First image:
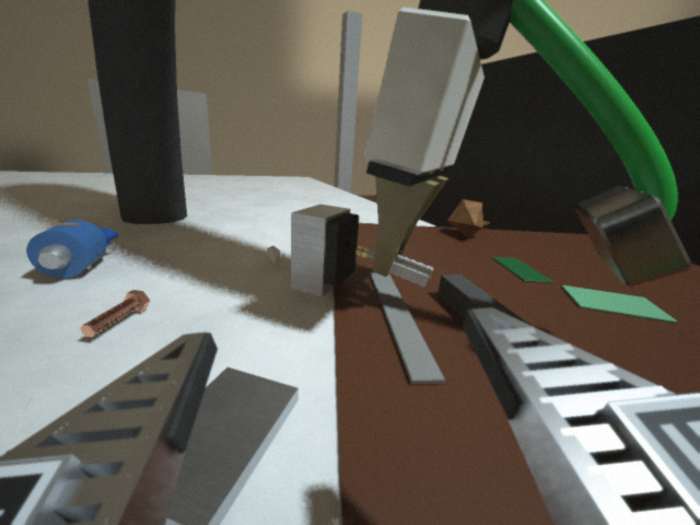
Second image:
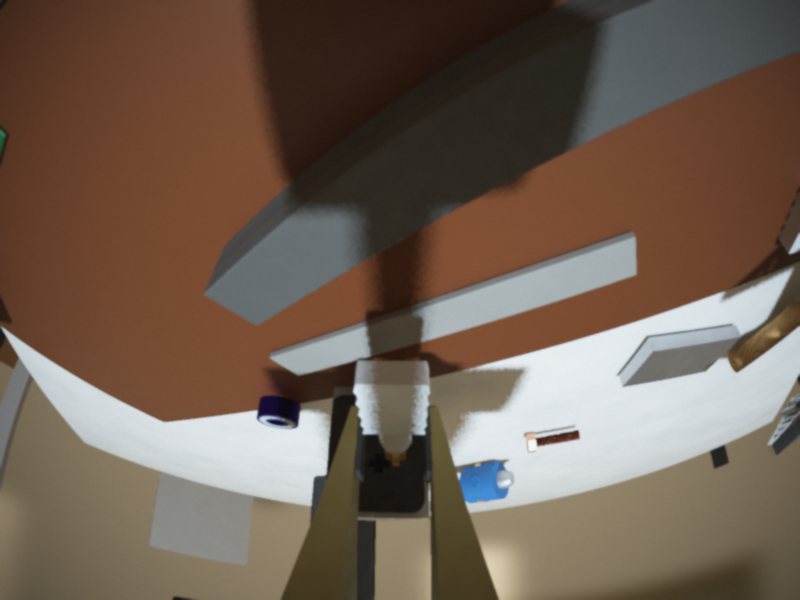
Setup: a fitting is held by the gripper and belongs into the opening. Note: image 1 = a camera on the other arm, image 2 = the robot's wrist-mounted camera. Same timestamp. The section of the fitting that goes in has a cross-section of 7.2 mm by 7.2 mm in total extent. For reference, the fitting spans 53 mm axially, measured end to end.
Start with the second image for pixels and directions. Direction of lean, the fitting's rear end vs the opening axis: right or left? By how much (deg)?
0°
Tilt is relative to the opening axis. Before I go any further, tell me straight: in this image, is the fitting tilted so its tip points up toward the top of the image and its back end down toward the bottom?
No
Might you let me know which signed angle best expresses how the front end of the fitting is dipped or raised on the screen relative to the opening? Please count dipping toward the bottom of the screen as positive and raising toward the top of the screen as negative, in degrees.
+10°
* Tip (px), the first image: (357, 249)
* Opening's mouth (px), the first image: (347, 243)
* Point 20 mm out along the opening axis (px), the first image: (372, 248)
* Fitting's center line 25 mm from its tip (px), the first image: (390, 261)
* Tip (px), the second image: (396, 457)
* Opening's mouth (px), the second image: (378, 463)
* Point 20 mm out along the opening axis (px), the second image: (374, 451)
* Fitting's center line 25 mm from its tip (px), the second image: (394, 426)
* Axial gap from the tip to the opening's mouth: 12 mm
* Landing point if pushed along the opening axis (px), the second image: (397, 463)
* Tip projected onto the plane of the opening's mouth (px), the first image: (343, 246)
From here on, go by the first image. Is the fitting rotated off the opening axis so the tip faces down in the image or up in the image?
Up
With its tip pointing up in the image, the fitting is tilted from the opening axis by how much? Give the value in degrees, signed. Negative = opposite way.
9
